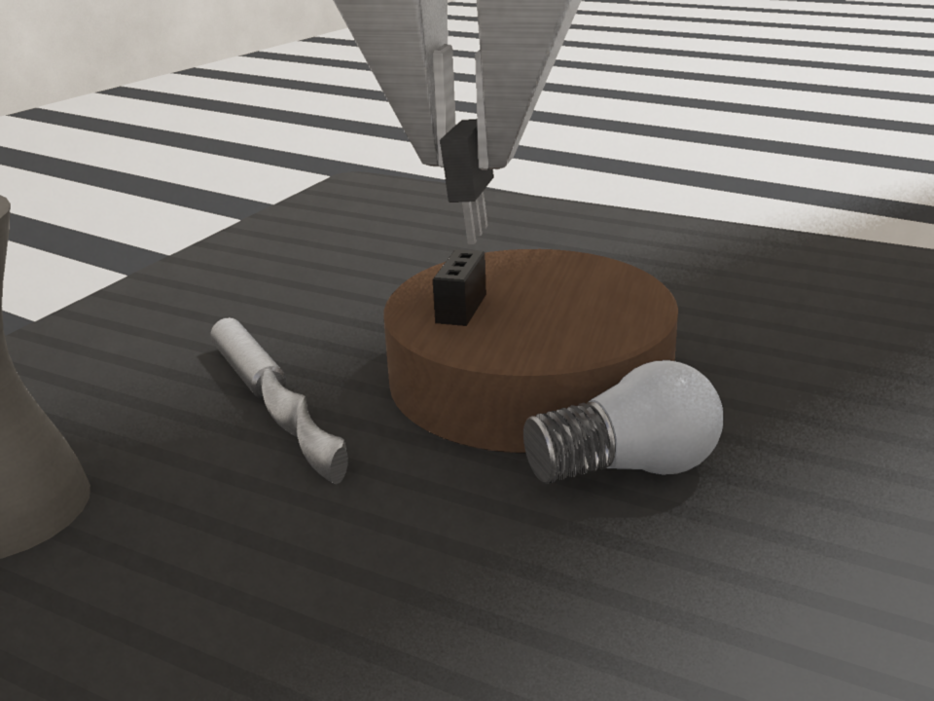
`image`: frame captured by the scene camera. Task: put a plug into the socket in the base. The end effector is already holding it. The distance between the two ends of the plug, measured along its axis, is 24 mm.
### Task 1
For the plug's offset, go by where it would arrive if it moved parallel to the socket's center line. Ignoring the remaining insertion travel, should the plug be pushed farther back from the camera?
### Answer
Yes.
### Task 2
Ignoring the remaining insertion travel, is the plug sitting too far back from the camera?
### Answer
No.
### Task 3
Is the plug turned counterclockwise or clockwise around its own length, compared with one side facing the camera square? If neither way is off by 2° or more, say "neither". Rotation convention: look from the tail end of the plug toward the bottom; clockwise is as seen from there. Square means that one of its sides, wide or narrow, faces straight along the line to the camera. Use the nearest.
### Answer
clockwise
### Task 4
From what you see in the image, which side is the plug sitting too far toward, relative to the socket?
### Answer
The right
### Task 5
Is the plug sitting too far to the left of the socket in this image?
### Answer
No
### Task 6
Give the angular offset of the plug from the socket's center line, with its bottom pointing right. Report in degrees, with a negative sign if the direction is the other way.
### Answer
5
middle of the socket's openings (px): (459, 263)
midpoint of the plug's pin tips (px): (478, 234)
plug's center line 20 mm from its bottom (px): (466, 147)
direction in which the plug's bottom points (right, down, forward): [0.13, 0.89, 0.44]
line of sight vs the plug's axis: 71°
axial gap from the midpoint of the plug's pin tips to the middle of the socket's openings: 7.4 mm
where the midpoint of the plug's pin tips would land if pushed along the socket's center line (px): (479, 265)
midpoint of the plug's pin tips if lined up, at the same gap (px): (457, 233)
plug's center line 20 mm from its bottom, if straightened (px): (474, 147)
